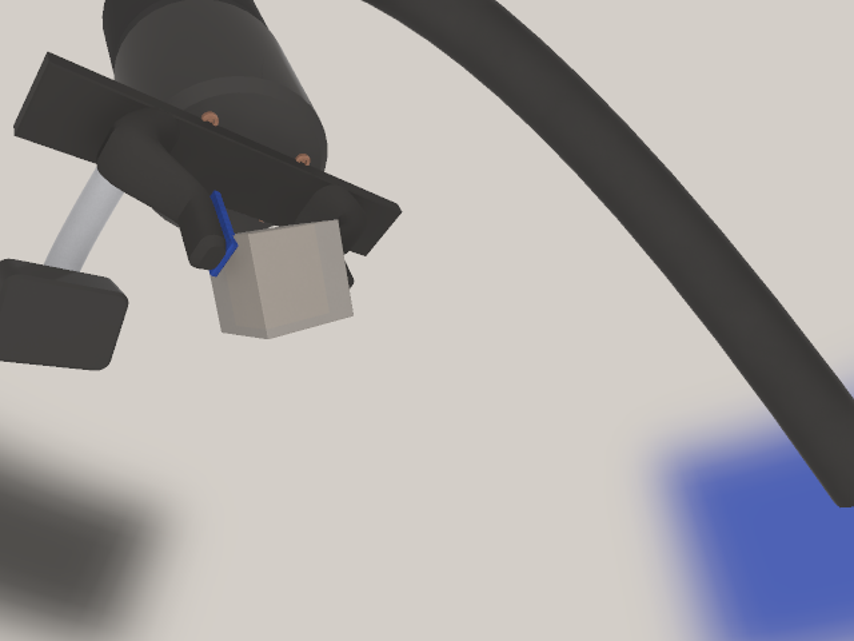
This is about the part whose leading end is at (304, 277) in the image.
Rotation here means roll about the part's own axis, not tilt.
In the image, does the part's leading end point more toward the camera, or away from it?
Toward
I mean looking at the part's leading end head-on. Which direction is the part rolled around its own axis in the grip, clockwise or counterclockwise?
Counterclockwise
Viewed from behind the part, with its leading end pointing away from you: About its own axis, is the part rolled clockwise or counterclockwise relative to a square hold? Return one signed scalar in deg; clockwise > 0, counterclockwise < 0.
24
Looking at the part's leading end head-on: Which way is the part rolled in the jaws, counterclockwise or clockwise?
Counterclockwise
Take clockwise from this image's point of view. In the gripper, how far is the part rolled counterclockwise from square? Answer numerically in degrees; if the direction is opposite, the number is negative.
24
